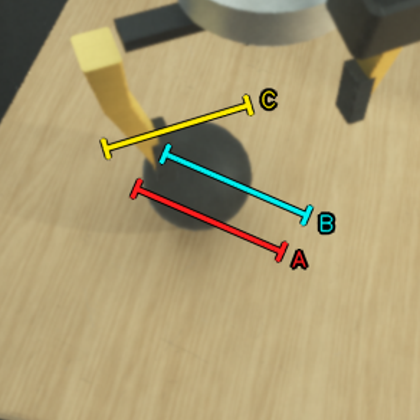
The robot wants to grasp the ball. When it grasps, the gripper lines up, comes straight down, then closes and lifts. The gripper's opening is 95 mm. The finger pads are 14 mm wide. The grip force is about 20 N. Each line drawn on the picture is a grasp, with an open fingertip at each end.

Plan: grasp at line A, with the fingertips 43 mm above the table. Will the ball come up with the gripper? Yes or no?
No
